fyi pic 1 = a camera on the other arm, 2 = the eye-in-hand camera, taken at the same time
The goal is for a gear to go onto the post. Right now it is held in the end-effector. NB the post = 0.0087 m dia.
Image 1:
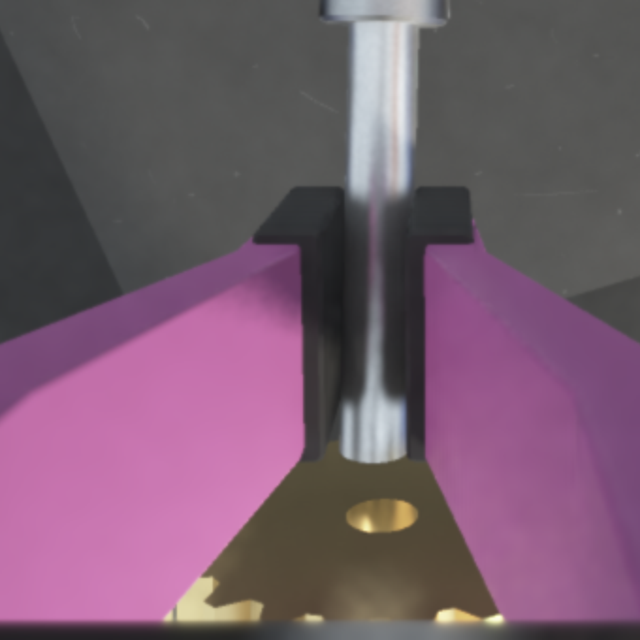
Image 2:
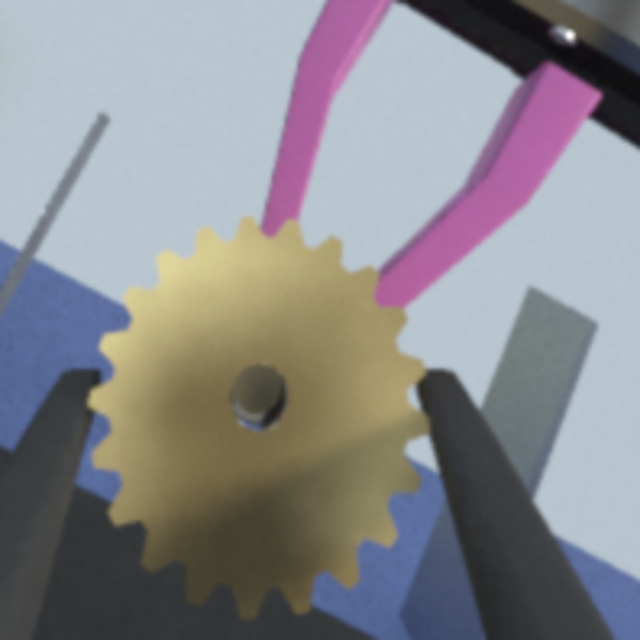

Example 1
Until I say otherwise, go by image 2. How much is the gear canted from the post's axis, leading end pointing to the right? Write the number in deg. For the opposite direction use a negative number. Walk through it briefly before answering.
Leading end at (258, 396)
10 mm back along its center line: (260, 397)
If it were straight, that would be at (258, 397)
The difference has a component of 1.8 px to the right
At about 6.49 px/mm, that's 1.8 / 6.49 = 0.3 mm
Its rear end leans asin(0.3 / 10) = 2° that way, so its leading end points to the left
Answer: -2
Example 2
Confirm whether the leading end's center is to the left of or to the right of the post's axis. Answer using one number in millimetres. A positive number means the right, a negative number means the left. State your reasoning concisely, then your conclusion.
Leading end at (258, 396), post at (256, 384)
Gap along the axis ≈ 8.9 mm
Pushed straight on, it lands at (258, 395)
Its miss has a component of 1.6 px to the right
Scale that way ≈ 5.77 px/mm
Offset = 1.6 / 5.77 = 0.3 mm
Answer: 0.3
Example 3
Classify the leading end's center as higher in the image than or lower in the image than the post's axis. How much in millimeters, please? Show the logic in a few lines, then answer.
Leading end at (258, 396), post at (256, 384)
Gap along the axis ≈ 8.9 mm
Pushed straight on, it lands at (258, 395)
Its miss has a component of 10.7 px toward the bottom of the picture
Scale that way ≈ 6.76 px/mm
Offset = 10.7 / 6.76 = 1.6 mm
Answer: Lower, 1.6 mm
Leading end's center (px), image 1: (382, 515)
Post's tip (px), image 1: (374, 448)
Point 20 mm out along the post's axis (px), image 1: (370, 606)
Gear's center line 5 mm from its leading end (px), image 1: (382, 554)
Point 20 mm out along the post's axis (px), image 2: (256, 385)
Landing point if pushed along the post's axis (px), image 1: (383, 444)
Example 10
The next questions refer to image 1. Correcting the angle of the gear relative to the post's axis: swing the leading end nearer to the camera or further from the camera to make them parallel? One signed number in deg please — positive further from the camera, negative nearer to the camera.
-1
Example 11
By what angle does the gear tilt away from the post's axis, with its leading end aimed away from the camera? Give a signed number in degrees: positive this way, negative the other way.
1
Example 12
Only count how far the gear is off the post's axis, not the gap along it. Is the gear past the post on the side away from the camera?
Yes
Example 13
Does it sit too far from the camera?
Yes.
